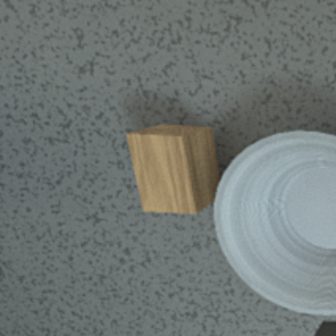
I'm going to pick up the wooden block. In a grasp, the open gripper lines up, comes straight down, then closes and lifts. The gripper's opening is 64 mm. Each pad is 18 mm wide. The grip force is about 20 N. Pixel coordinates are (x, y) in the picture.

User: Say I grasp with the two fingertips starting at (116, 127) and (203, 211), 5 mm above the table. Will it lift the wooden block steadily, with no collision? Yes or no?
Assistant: No
